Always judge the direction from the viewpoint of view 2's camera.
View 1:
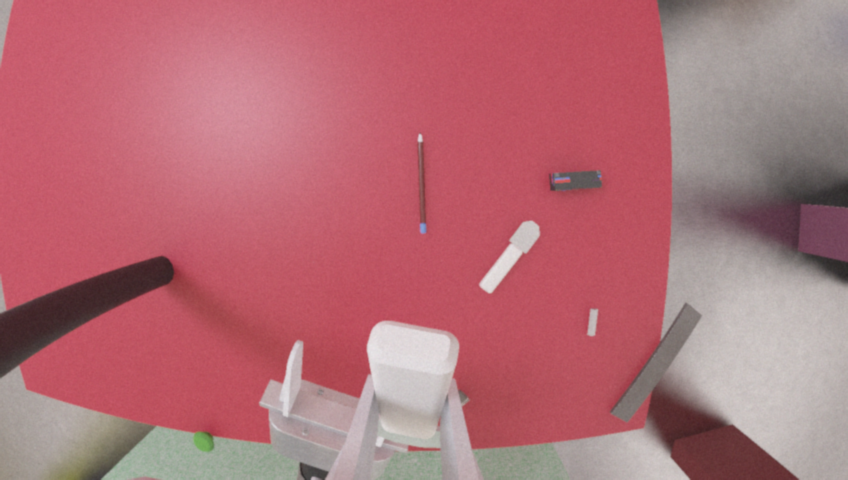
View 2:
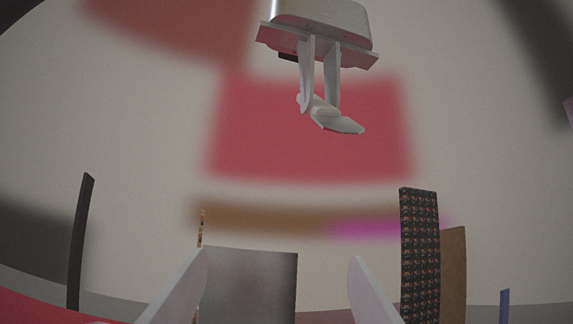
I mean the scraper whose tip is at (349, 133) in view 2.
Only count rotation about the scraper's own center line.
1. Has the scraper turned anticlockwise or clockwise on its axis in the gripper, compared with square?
Anticlockwise

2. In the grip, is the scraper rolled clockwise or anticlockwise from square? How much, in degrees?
Anticlockwise, 8 degrees
